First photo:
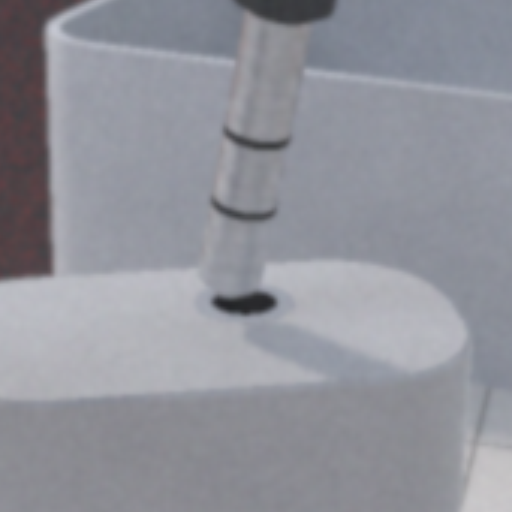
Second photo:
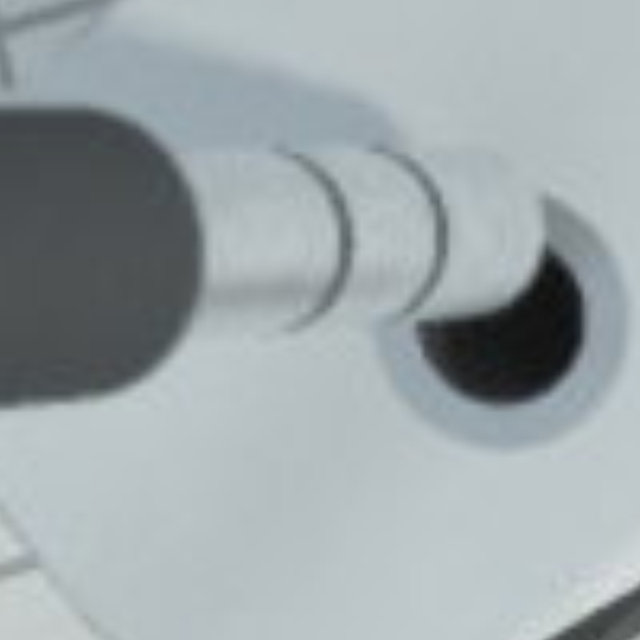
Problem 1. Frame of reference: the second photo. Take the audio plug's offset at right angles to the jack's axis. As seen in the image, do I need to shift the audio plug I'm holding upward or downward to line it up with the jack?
downward
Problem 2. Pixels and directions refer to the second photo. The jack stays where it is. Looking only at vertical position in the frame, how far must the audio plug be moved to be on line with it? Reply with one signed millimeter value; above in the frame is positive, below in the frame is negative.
-3.6 mm
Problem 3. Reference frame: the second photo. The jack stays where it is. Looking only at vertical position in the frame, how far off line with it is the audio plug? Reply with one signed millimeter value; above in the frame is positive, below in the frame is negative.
+3.6 mm
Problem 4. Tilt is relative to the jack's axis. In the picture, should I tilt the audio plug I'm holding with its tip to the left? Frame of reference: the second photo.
Yes
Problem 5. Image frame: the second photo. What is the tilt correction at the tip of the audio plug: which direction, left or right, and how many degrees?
Left, 11.3°
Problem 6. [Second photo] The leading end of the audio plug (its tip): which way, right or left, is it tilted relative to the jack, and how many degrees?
Right, 11.3°
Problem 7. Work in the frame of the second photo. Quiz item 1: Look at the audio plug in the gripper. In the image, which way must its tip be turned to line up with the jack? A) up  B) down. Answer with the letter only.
A
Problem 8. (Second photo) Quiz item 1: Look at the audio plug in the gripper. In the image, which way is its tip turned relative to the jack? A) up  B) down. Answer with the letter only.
B
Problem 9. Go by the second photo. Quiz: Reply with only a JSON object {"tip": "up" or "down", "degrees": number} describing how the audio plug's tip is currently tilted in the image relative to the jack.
{"tip": "down", "degrees": 2.0}
